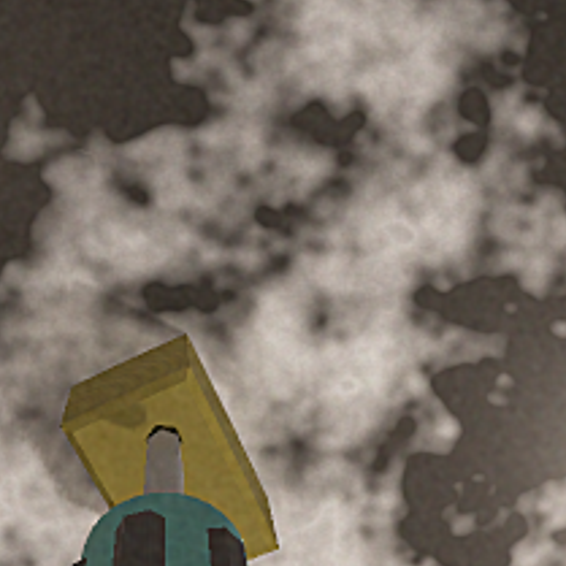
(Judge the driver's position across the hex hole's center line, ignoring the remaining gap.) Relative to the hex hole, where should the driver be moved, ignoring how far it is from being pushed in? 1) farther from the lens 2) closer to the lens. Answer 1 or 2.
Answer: 1
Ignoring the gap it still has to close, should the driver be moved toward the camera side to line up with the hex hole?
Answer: No
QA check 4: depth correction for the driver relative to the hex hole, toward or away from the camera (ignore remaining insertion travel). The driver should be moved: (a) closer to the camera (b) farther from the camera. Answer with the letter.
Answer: b
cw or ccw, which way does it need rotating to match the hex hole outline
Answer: ccw
